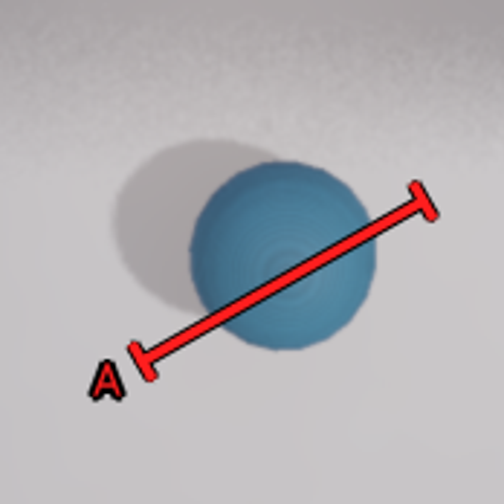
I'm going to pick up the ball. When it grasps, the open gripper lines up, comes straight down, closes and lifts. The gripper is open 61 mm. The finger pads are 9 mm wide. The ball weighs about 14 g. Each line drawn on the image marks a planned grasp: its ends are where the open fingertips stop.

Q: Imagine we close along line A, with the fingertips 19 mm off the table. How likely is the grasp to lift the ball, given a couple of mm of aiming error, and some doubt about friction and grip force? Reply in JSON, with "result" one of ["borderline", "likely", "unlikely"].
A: {"result": "likely"}
